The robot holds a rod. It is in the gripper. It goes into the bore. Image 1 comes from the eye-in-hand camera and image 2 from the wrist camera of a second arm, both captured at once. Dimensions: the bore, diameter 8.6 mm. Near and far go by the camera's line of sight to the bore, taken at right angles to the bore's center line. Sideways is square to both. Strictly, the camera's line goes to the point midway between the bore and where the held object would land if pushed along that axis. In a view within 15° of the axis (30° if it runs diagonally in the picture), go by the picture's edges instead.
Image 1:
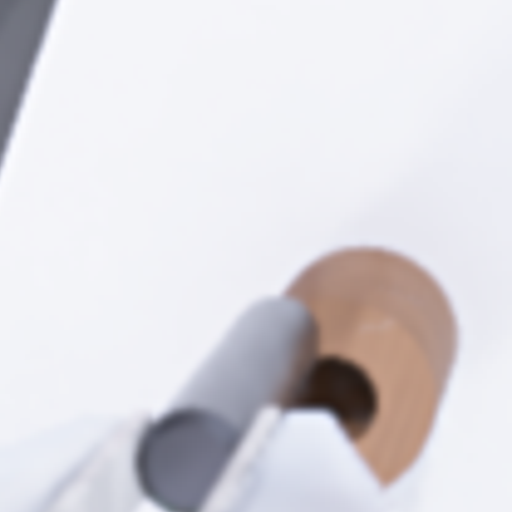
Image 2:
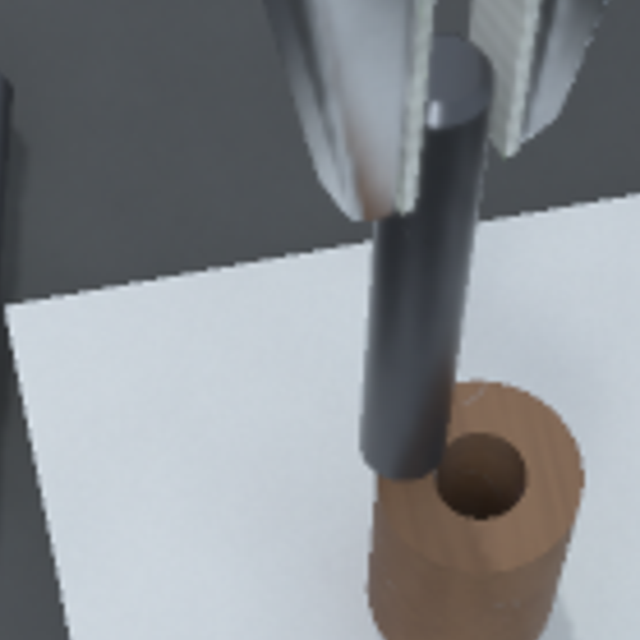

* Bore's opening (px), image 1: (331, 401)
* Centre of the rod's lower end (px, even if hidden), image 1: (277, 337)
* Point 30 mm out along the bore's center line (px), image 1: (277, 503)
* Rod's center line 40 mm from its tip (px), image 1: (210, 437)
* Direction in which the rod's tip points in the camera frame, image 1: [0.00, -0.14, 0.99]
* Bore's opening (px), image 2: (480, 475)
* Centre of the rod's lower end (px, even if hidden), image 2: (402, 448)
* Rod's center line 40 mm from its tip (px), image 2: (431, 156)
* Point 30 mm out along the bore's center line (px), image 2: (512, 296)
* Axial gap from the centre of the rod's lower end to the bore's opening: 0.4 mm
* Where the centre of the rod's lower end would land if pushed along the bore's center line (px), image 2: (401, 450)
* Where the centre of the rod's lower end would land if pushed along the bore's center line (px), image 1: (278, 336)
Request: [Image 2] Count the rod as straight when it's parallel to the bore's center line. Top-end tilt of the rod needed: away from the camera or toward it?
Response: The top end needs tilting 4° toward the camera.
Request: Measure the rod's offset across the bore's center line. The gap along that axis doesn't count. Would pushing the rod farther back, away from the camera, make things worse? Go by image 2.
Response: Yes
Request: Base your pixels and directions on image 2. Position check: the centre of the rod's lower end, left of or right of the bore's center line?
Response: Left
